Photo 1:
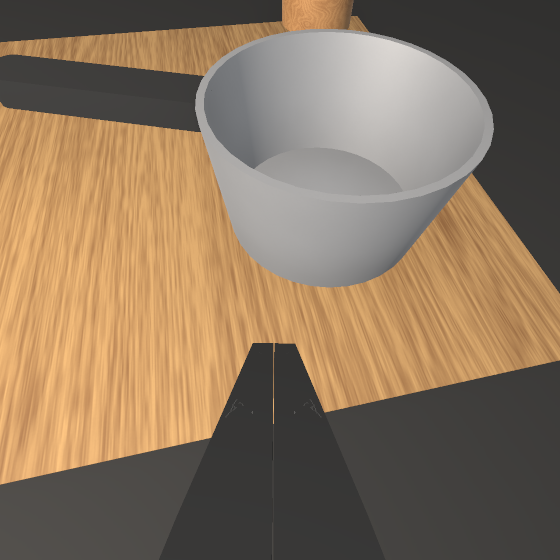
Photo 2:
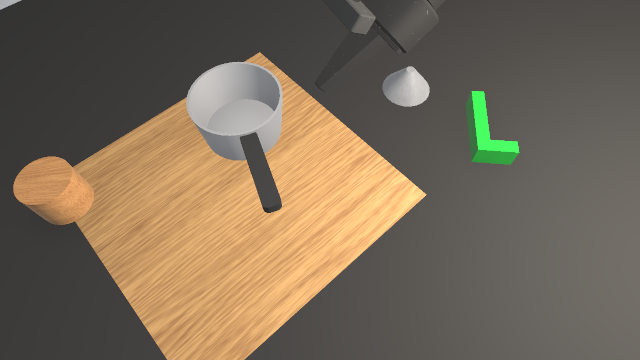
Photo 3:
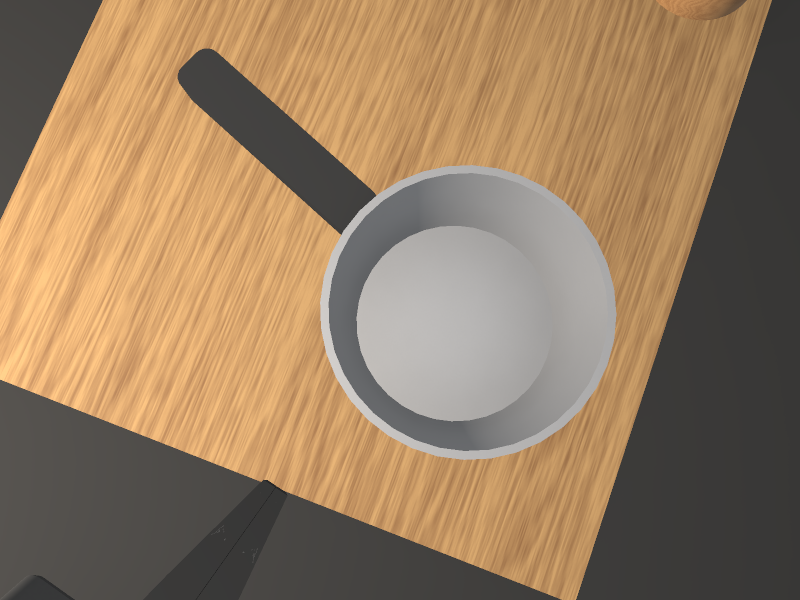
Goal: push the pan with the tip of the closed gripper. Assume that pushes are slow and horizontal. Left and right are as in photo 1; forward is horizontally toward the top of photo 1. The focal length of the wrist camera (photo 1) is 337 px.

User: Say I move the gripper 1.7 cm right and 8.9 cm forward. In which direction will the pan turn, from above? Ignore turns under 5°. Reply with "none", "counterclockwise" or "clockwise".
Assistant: none
